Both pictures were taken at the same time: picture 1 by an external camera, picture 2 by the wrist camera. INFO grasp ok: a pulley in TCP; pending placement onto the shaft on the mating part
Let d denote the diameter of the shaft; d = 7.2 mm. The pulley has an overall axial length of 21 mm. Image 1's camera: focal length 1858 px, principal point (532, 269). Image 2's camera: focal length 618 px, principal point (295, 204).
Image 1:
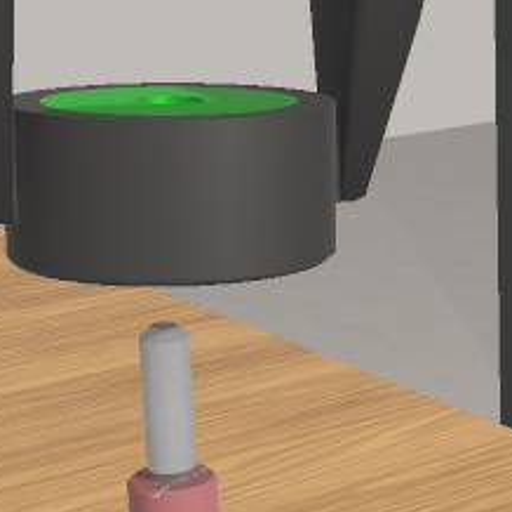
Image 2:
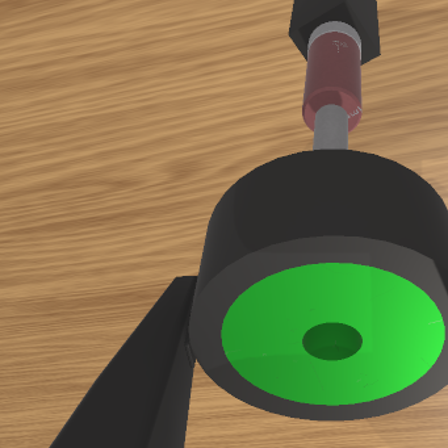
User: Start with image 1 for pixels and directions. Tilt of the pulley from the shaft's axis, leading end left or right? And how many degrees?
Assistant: left, 2°
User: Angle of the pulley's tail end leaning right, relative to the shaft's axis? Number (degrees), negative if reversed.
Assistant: 2
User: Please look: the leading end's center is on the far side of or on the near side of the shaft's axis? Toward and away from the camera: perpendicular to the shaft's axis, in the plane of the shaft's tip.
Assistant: near side
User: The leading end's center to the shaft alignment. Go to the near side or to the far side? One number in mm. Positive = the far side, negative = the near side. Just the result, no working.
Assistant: 6.1
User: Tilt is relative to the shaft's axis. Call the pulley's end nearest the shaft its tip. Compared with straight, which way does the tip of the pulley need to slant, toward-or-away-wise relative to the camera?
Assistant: Away from the camera
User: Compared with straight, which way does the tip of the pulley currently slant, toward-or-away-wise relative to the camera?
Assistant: Toward the camera
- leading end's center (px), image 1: (173, 254)
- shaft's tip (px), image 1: (162, 325)
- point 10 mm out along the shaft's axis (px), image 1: (158, 257)
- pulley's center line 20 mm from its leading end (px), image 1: (171, 110)
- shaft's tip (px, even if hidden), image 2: (328, 180)
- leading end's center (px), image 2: (329, 248)
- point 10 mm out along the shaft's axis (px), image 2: (327, 215)
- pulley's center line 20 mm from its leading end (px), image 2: (332, 334)
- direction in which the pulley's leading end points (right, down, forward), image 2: [0.02, -0.63, 0.77]
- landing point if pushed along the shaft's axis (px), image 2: (330, 205)
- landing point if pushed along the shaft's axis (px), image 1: (178, 336)
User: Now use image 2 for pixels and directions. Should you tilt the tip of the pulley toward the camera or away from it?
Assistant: toward
